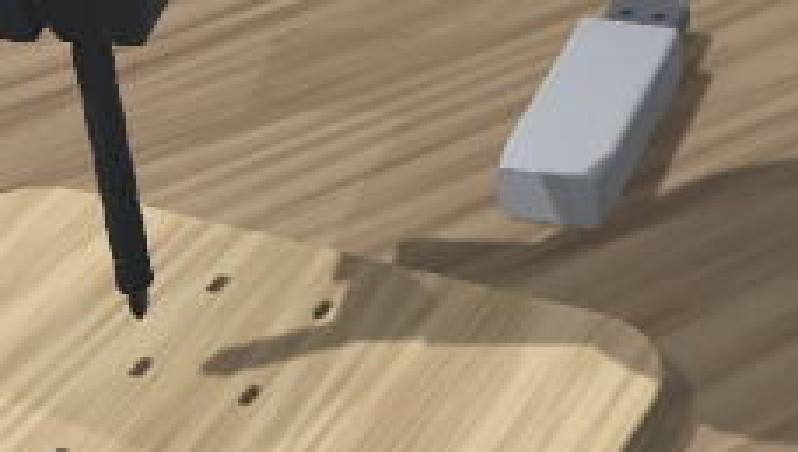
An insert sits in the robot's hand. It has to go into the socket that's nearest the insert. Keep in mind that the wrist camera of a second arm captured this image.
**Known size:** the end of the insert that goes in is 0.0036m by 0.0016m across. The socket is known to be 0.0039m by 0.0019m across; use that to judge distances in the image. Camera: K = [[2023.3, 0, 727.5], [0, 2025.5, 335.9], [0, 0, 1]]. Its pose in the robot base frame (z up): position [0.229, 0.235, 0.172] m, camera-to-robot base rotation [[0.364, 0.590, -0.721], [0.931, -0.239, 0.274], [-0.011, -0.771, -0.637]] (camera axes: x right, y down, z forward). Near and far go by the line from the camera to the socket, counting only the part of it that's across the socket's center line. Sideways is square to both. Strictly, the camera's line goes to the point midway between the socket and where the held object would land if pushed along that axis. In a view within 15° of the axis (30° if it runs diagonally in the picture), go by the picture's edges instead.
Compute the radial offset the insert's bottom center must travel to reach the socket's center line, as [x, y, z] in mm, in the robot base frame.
[-2.4, -1.5, 0.0]
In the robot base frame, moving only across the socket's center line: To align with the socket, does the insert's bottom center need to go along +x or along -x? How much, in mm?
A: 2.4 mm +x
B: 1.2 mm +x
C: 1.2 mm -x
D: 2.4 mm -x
D
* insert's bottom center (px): [141, 313]
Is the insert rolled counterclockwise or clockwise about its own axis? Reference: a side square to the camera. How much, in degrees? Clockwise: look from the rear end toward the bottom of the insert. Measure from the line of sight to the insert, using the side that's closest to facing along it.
Hard to tell from this view: probably between 51° clockwise and 5° clockwise. I'd look again from closer, or from another side.
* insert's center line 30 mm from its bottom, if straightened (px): [89, 105]
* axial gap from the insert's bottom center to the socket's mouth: 10.0 mm
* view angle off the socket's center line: 52°
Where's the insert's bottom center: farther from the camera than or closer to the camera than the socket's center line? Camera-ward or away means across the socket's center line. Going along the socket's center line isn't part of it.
closer
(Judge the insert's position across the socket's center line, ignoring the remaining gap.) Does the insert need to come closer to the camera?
No.
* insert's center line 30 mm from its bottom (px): [100, 92]
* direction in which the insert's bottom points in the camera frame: [-0.01, 0.83, 0.56]
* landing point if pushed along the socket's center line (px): [157, 375]
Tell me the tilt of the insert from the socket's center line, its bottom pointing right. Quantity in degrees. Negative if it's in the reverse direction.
-3
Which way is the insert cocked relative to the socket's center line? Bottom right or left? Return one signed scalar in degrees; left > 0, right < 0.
3
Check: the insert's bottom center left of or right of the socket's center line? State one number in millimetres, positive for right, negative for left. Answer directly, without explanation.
1.5
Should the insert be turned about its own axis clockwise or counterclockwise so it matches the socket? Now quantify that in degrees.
Can't tell exactly from this view: somewhere between 32° clockwise and 14° counterclockwise. A closer look or another angle would help.
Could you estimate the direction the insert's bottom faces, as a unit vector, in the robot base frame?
[0.08, -0.05, -1.00]
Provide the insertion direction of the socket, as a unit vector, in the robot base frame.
[0.00, 0.00, -1.00]
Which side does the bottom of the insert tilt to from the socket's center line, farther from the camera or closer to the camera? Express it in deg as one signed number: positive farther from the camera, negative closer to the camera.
-5
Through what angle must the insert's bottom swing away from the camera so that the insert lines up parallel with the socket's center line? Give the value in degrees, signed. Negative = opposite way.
5
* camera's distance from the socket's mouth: 26.4 cm
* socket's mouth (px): [141, 367]
